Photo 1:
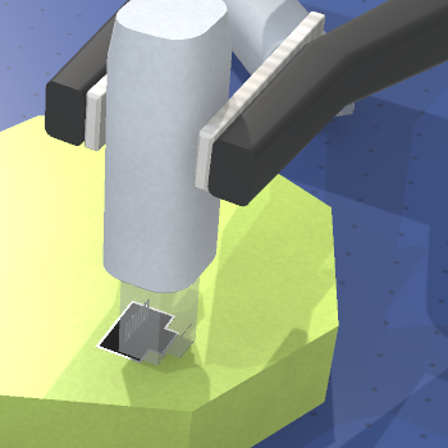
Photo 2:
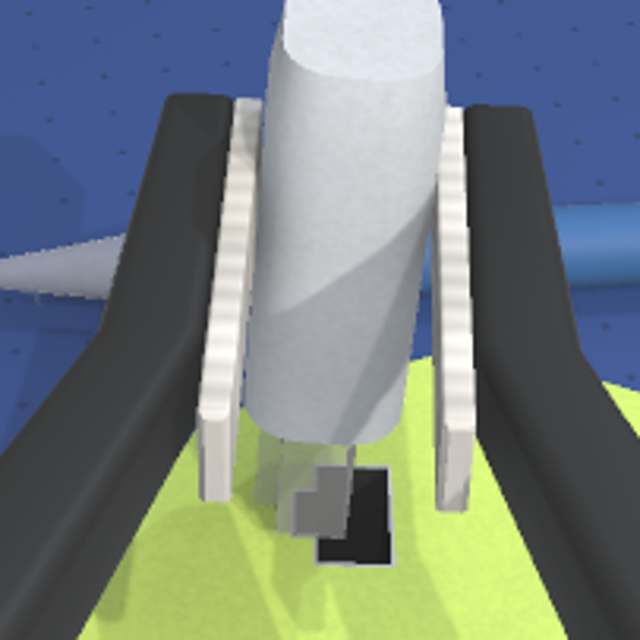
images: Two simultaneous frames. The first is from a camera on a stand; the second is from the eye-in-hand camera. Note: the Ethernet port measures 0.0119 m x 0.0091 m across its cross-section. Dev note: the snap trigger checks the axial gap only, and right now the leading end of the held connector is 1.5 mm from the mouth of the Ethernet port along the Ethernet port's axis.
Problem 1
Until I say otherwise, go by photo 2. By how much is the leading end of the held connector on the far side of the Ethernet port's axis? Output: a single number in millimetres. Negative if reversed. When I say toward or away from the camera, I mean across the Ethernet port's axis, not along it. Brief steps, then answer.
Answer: Photo 2: tip at x=311, y=490, Ethernet port at x=353, y=514
Photo 1: tip at x=155, y=338, Ethernet port at x=136, y=331
Let g be the gap along the axis, d the offset away from photo 2's camera, and s the offset to the right in photo 2
s ≈ -4.1 mm
In photo 2 it looks 1.9 mm out along the axis: 0.66 g + 0.75 d + 0.01 s = 1.9
In photo 1 it looks -0.9 mm out along the axis: 0.75 g - 0.59 d + 0.3 s = -0.9
Solving: g = 1.5 mm, d = 1.3 mm
Answer: 1.3

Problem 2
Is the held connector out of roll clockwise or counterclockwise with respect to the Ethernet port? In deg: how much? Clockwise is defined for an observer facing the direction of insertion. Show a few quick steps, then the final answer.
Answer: Across its tip, its midline runs from x=266, y=486 to x=357, y=493
Matched to the Ethernet port, that would run from x=266, y=487 to x=357, y=492
So it's rolled about 2° clockwise
Answer: Clockwise, 2 degrees

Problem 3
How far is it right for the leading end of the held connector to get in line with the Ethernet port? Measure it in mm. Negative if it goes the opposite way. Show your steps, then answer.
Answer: Tip at x=311, y=490, Ethernet port at x=353, y=514
Gap along the axis ≈ 1.5 mm
Pushed straight in, it lands at x=311, y=500
Its miss has a component of 42.8 px left
Scale that way ≈ 10.38 px/mm
Offset = 42.8 / 10.38 = 4.1 mm
Answer: 4.1

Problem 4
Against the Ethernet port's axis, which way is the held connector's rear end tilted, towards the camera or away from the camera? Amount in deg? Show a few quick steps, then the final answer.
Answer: If it were straight, the held connector would be seen about 42° from end-on
It's seen about 41° from end-on
Its rear end leans 42 - 41 = 1° towards the camera, so its tip points away from the camera
Answer: Towards, 1 degree

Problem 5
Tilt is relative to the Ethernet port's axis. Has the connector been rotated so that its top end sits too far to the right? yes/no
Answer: yes
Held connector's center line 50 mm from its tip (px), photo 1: x=170, y=47
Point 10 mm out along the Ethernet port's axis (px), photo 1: x=139, y=281
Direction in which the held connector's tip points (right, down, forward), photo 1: [0.01, 0.79, 0.61]
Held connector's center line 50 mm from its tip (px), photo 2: x=357, y=77
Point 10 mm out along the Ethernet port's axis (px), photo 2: x=358, y=441
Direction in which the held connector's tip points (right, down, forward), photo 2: [-0.08, 0.80, 0.60]
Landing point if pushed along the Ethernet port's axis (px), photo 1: x=155, y=345
